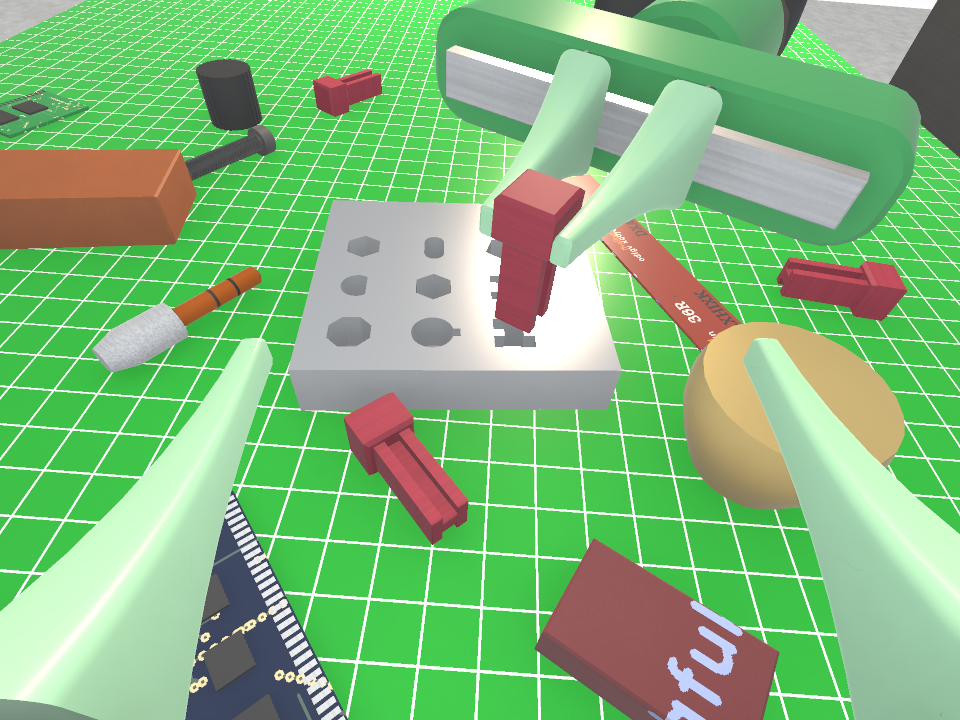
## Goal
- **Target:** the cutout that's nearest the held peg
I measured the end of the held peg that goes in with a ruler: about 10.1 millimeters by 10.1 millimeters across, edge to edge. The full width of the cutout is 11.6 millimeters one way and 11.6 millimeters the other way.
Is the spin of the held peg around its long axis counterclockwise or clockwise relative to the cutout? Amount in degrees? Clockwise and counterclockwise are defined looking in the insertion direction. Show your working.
Across its lower end, its midline runs from [504, 306] to [538, 322]
Matched to the cutout, that would run from [501, 314] to [540, 314]
So it's rolled about 34° clockwise
=> clockwise, 34°
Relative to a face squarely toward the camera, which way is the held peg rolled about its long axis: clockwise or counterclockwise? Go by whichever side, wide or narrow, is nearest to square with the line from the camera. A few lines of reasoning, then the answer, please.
Across its lower end, its midline runs from [504, 306] to [538, 322]
Square to the camera, that would run from [501, 311] to [540, 317]
So it's rolled about 22° clockwise
=> clockwise
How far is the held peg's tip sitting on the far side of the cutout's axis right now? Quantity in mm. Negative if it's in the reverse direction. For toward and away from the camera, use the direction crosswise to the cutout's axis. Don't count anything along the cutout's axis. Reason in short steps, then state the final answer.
Lower end at [521, 314], cutout at [514, 332]
Gap along the axis ≈ 11.9 mm
Pushed straight in, it lands at [516, 346]
Its miss has a component of 13.3 px to the near side
Scale that way ≈ 2.51 px/mm
Offset = 13.3 / 2.51 = 5.3 mm
=> -5.3
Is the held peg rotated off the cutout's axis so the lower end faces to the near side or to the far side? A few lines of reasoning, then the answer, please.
Lower end at [521, 314]
30 mm back along its center line: [537, 216]
If it were straight, that would be at [536, 213]
The difference has a component of 3.4 px to the near side
At about 2.49 px/mm, that's 3.4 / 2.49 = 1.4 mm
Its back end leans asin(1.4 / 30) = 3° that way, so its lower end points to the far side
=> far side
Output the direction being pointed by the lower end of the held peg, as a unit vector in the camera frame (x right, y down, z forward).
[-0.06, 0.64, 0.76]
